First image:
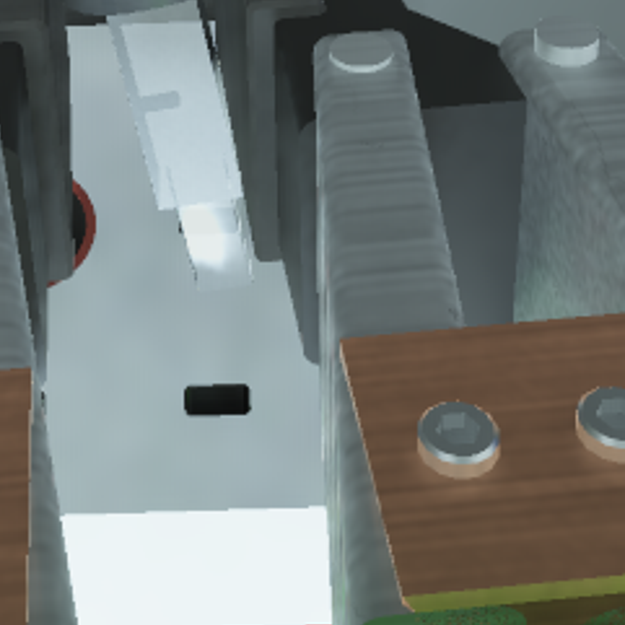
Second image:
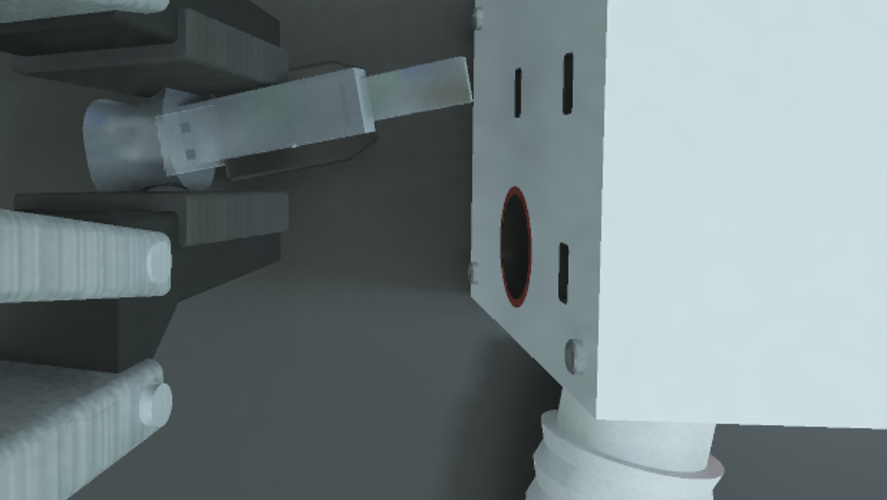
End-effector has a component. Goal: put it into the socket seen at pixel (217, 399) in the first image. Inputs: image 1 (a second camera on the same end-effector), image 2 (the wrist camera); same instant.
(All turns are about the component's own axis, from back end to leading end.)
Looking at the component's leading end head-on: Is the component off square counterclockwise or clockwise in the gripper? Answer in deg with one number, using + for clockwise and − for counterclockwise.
-5
